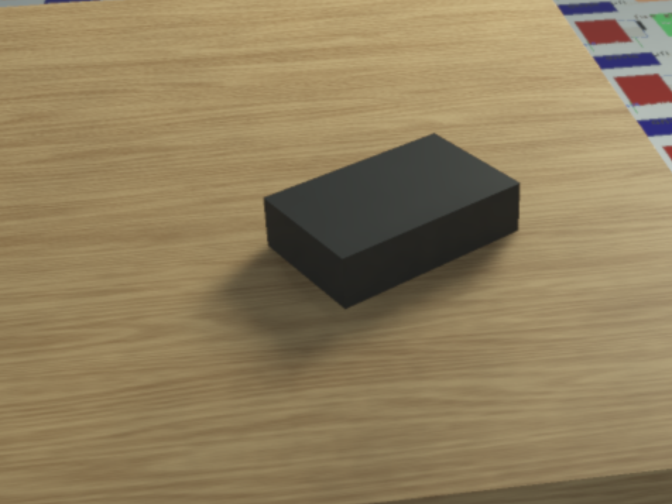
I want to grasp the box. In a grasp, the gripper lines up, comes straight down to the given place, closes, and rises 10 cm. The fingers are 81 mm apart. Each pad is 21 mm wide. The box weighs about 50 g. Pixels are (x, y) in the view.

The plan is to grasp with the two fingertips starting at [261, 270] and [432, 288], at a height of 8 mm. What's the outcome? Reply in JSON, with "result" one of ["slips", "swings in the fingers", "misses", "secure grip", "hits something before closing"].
{"result": "slips"}
